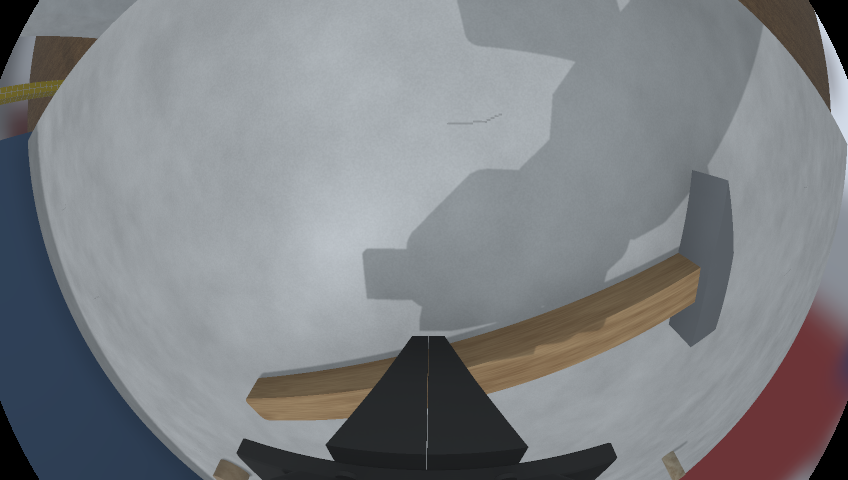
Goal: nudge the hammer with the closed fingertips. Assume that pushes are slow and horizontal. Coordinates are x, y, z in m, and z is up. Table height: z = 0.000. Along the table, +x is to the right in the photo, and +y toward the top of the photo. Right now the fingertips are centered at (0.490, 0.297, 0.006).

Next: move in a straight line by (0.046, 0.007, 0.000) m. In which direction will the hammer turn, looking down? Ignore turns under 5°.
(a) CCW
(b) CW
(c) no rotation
c

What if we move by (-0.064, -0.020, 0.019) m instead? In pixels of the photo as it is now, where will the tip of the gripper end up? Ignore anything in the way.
(279, 390)

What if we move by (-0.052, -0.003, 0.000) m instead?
(308, 338)
